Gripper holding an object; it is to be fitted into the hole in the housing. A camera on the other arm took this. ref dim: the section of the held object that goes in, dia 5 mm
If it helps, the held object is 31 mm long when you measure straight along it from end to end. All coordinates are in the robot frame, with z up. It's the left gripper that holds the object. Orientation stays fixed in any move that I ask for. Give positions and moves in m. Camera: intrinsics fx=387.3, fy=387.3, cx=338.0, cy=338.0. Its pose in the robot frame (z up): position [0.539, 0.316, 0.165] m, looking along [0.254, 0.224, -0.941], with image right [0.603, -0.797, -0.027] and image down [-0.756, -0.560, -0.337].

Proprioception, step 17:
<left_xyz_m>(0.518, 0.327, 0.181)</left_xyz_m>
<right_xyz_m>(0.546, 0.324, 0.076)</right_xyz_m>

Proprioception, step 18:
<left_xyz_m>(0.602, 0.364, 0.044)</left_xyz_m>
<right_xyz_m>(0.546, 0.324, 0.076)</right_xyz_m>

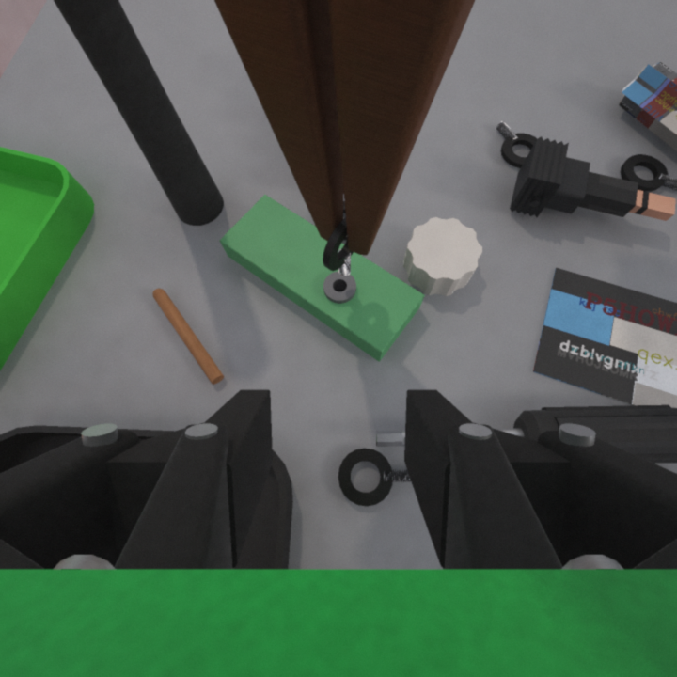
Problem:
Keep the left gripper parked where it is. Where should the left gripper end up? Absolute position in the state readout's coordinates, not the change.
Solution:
(0.602, 0.364, 0.044)
